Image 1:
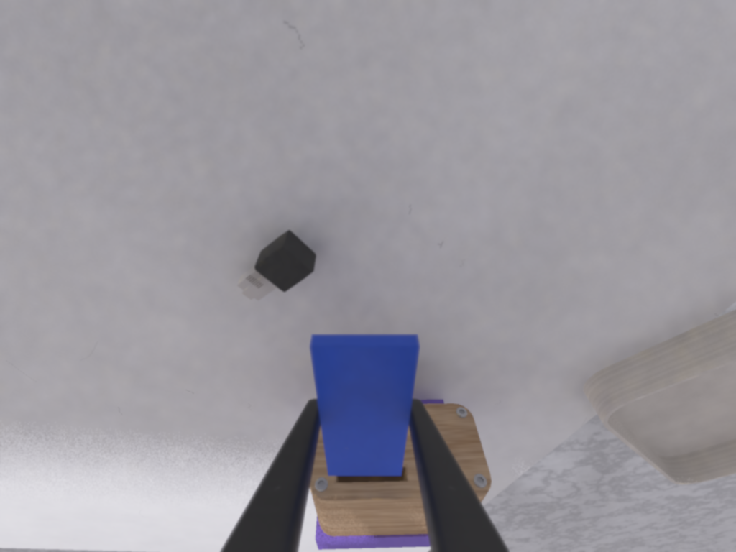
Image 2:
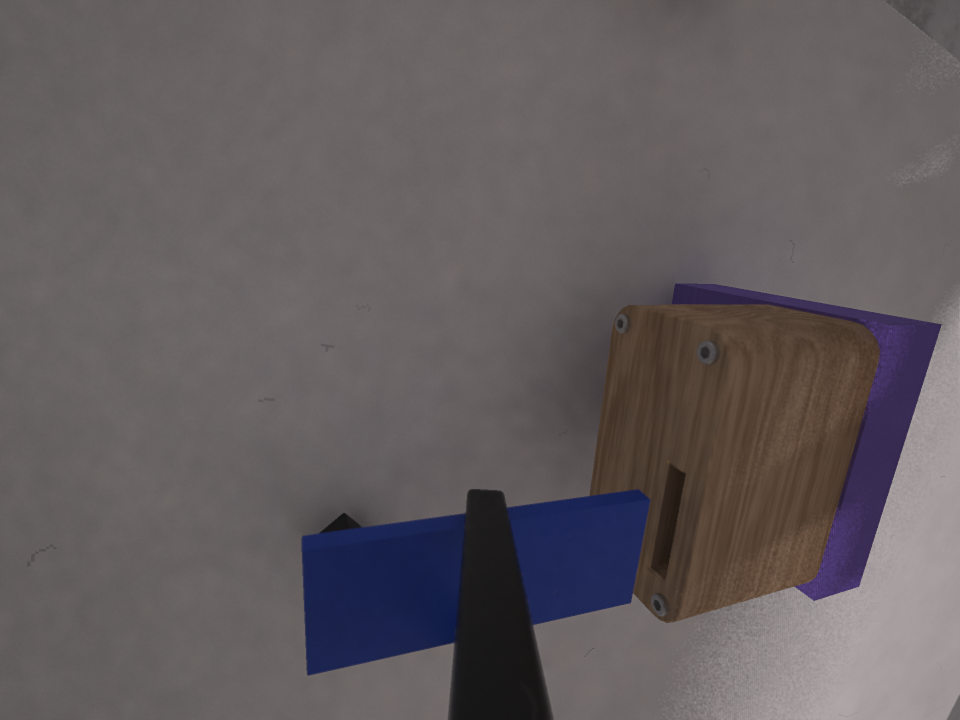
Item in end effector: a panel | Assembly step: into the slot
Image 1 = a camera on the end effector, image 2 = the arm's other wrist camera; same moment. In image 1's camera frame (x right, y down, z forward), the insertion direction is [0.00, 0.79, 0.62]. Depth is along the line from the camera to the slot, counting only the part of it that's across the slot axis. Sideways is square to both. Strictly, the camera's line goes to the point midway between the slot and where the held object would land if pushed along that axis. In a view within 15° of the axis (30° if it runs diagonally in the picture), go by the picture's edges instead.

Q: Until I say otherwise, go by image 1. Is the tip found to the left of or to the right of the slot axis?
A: Left
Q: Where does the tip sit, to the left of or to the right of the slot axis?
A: Left
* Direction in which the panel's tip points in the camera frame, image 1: [0.00, 0.81, 0.58]
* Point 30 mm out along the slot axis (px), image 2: (558, 545)
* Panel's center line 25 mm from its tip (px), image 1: (364, 436)
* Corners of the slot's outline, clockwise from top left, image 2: (667, 463), (683, 474), (663, 581), (648, 567)
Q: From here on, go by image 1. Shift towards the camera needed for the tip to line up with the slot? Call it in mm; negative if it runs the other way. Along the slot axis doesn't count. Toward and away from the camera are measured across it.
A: -2
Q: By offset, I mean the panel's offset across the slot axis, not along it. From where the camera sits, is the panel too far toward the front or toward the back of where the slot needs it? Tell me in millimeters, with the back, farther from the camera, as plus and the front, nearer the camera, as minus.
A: -2 mm
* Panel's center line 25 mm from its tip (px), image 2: (538, 564)
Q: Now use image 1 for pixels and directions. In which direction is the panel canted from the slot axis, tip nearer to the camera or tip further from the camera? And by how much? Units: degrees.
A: 2.6° nearer
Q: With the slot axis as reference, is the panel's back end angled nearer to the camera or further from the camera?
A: Further
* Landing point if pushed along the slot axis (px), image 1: (364, 480)
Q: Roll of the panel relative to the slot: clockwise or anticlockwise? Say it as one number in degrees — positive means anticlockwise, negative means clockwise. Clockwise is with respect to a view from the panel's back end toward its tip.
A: -1.3
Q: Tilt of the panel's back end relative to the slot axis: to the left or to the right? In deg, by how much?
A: 0.4° left
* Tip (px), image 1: (364, 470)
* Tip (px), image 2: (635, 547)
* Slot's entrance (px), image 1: (371, 474)
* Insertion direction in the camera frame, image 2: [0.93, -0.04, 0.37]
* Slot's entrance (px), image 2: (665, 523)
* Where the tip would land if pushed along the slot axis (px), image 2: (669, 539)
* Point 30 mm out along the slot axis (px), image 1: (373, 440)
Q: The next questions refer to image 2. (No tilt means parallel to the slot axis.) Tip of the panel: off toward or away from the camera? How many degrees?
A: Toward, 2.1°
